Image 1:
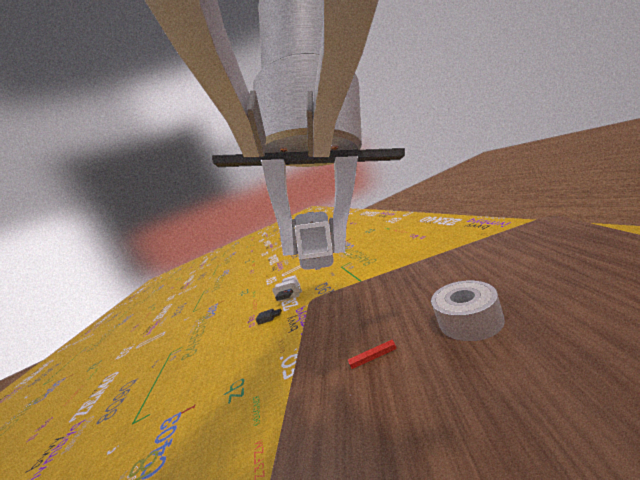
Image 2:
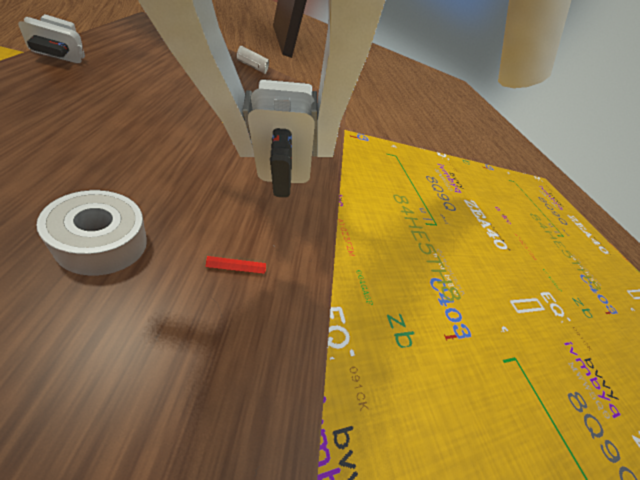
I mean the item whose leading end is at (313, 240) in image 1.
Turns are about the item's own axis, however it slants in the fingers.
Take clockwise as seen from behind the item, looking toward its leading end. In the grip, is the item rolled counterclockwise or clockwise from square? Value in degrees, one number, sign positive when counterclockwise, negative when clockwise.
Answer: -5.0
